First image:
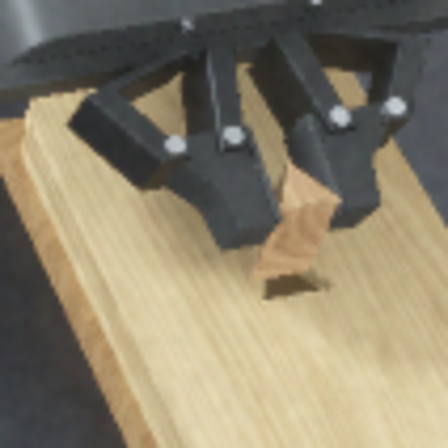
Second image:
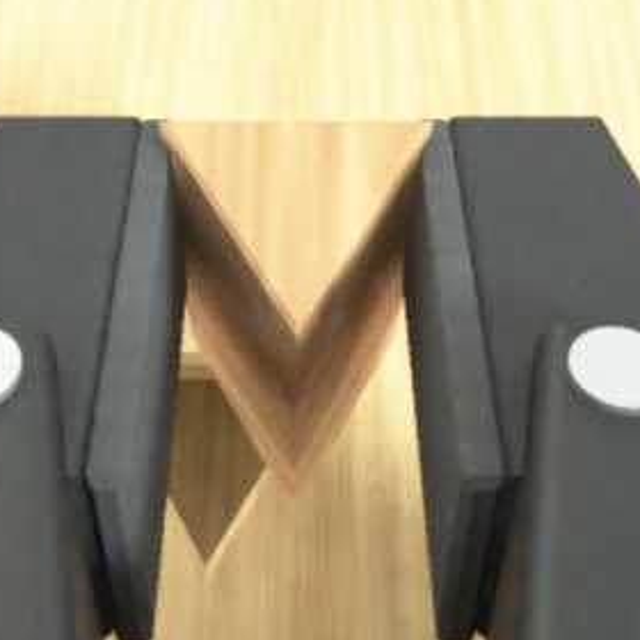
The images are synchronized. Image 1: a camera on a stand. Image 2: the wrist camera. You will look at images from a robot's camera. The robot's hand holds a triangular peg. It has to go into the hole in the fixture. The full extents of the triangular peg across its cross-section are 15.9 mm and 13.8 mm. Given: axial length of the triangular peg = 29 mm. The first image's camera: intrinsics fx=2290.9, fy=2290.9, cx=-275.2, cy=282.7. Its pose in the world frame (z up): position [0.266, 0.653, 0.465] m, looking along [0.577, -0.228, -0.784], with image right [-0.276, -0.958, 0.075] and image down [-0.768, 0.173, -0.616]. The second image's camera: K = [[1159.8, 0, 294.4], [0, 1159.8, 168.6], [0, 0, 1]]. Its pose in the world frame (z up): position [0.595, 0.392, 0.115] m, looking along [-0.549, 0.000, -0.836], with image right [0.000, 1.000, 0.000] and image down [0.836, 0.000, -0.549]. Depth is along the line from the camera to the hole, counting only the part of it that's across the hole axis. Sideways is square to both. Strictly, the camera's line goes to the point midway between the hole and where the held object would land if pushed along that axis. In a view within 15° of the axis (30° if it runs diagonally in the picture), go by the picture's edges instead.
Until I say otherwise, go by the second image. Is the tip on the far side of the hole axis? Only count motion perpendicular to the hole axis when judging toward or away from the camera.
No
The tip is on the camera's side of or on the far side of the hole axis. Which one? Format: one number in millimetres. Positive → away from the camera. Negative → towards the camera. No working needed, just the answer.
-0.8
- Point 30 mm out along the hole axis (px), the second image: (180, 238)
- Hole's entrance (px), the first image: (288, 275)
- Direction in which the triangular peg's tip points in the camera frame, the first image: [-0.08, 0.60, 0.80]
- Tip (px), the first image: (271, 262)
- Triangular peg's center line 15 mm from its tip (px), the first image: (288, 224)
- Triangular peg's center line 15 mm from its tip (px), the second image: (294, 299)
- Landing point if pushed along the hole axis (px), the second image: (293, 425)
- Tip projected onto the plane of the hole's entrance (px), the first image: (264, 279)
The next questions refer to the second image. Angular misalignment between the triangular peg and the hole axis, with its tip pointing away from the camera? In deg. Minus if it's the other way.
-1
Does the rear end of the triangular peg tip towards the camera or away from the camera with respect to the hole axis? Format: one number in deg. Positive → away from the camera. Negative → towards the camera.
1
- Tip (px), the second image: (293, 392)
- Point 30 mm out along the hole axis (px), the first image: (322, 197)
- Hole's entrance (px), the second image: (210, 424)
